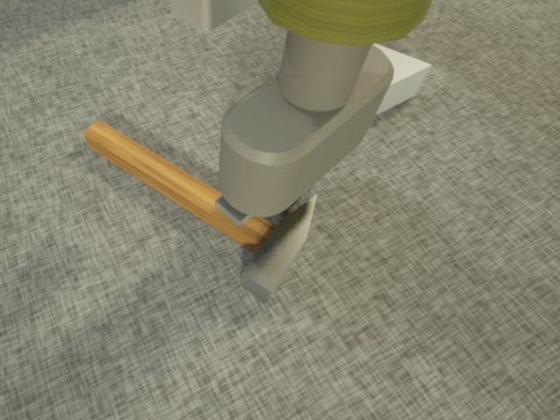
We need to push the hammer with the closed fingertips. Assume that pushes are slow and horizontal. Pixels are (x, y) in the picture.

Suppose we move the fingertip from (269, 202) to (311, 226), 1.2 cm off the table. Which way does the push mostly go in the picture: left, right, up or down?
right

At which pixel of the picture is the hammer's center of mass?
(265, 241)

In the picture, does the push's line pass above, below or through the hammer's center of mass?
Above it

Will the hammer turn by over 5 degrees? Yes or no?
Yes
